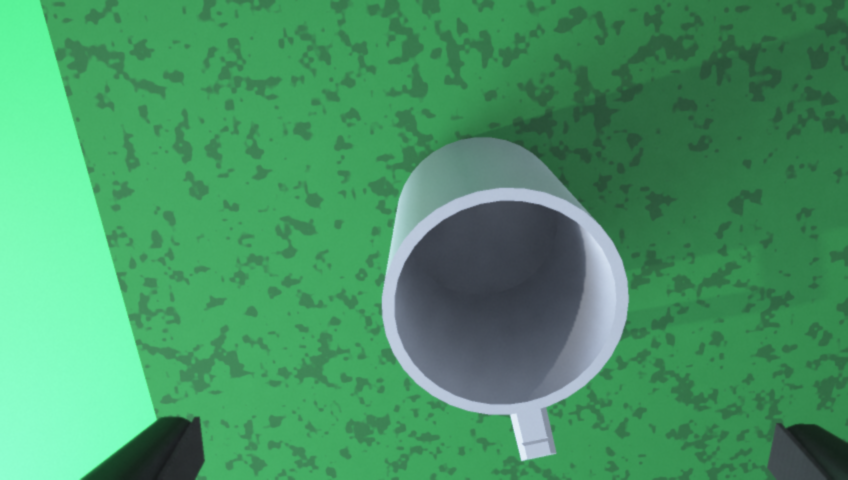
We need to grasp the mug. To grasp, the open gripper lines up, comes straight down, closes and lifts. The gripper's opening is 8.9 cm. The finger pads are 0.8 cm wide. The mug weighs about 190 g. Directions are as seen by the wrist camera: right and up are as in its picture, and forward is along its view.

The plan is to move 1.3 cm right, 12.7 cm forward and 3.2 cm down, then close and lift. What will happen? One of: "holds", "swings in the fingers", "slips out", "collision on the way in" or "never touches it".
holds

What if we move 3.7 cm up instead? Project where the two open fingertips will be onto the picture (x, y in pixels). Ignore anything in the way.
[202, 202] and [770, 208]
